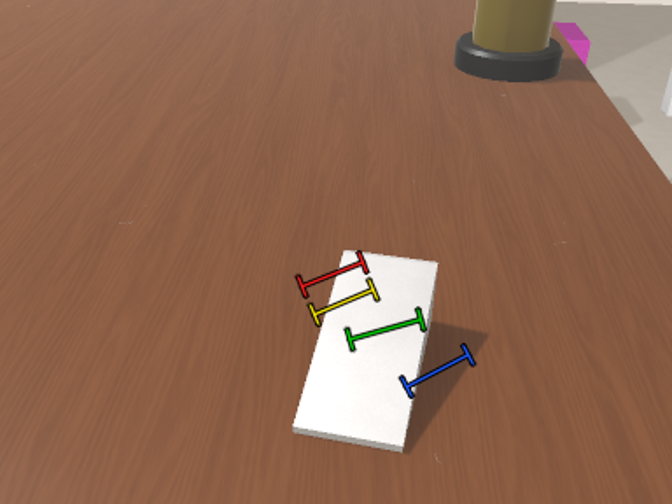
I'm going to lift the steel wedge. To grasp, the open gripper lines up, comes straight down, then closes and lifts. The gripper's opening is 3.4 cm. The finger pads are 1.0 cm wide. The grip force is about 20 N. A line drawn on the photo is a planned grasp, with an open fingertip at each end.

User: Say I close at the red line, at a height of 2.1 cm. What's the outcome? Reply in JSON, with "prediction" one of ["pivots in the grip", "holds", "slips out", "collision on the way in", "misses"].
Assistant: {"prediction": "slips out"}
